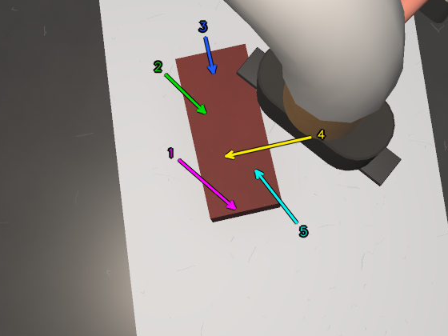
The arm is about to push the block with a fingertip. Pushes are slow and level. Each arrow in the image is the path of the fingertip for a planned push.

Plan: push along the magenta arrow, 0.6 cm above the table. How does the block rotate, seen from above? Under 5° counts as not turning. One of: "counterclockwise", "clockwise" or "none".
counterclockwise
